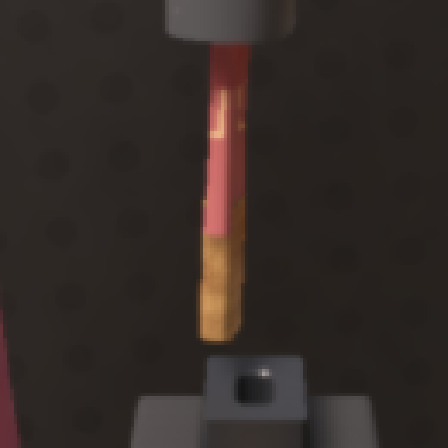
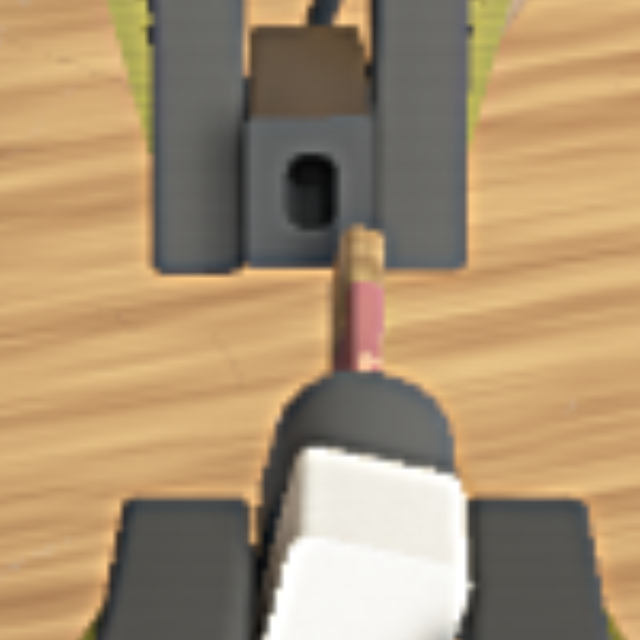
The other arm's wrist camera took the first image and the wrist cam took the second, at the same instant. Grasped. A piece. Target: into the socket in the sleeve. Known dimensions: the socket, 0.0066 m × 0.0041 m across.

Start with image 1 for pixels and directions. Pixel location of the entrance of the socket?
(255, 387)
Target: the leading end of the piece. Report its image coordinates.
(220, 331)
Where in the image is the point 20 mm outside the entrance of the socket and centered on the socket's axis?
(255, 216)
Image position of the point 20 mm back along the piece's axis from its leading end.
(227, 156)
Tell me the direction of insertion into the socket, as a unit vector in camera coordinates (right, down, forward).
[0.00, 0.96, 0.28]
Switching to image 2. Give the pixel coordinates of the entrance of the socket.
(310, 193)
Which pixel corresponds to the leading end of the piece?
(357, 260)
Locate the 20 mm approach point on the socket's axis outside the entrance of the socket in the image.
(314, 278)
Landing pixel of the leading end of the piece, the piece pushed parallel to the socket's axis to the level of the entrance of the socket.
(355, 242)
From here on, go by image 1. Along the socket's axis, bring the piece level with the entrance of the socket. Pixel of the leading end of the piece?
(221, 367)
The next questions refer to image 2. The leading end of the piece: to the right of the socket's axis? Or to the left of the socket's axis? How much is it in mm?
right, 3 mm
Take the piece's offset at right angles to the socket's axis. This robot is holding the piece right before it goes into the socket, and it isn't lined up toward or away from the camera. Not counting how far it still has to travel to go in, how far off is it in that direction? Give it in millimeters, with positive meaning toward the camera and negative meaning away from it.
-5 mm
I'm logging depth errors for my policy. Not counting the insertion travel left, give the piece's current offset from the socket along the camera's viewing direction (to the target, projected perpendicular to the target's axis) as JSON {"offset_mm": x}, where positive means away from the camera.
{"offset_mm": 5}
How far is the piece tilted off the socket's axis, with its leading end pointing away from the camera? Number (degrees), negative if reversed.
-5
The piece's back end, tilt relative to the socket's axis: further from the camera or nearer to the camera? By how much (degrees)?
further, 5°
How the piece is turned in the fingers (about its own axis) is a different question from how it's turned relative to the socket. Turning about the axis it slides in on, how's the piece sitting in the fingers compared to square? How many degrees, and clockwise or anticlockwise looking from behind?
13 degrees clockwise
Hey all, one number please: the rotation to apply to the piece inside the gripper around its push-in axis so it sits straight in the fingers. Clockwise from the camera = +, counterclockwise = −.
-13°
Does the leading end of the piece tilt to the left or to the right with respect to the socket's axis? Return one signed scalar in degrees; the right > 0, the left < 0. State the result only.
3
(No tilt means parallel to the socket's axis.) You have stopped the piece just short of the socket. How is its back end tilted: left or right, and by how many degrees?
Left, 3°
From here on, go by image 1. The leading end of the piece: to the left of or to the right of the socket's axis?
left
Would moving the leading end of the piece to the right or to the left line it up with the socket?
right
